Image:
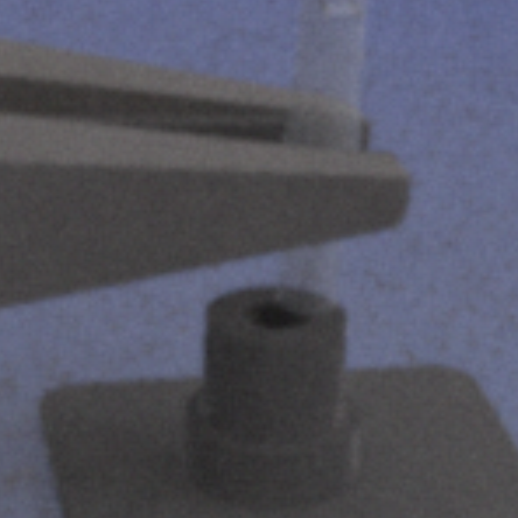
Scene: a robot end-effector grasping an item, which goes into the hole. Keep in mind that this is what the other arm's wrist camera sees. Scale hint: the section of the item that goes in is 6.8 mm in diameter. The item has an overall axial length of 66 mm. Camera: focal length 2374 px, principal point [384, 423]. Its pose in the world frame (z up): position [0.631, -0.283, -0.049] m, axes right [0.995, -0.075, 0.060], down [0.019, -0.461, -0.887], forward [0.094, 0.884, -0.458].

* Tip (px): [307, 301]
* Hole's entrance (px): [276, 315]
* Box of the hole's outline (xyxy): [245, 302, 307, 328]
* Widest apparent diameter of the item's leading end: 57 px
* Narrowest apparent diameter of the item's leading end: 29 px
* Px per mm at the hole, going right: 8.6
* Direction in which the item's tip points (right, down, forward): [-0.10, 0.83, 0.55]
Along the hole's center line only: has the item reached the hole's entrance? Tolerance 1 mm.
Yes
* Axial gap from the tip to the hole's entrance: 0.5 mm
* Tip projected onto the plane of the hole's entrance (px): [306, 305]
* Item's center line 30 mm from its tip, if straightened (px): [319, 58]
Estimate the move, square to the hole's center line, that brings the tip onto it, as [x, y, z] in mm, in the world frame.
[-3.7, -3.0, 0.0]
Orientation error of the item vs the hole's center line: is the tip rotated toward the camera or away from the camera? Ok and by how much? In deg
Away, 6 degrees
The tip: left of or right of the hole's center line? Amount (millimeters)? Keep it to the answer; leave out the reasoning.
Right, 3.5 mm
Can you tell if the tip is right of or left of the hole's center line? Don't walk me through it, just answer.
Right
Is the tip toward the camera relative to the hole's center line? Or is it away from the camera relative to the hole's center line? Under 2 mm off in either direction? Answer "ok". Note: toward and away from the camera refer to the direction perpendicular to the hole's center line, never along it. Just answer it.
Away
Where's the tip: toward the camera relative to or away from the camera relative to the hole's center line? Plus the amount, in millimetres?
Away, 3.2 mm
